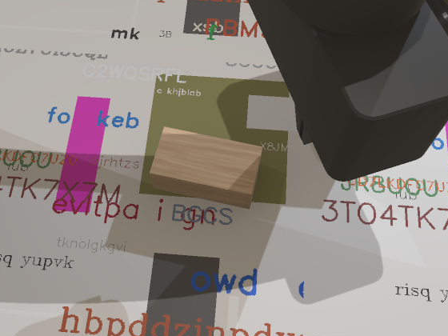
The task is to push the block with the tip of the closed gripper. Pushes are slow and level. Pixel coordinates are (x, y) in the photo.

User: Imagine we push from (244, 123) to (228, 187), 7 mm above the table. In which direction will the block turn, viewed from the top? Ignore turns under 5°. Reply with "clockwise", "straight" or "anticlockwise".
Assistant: clockwise
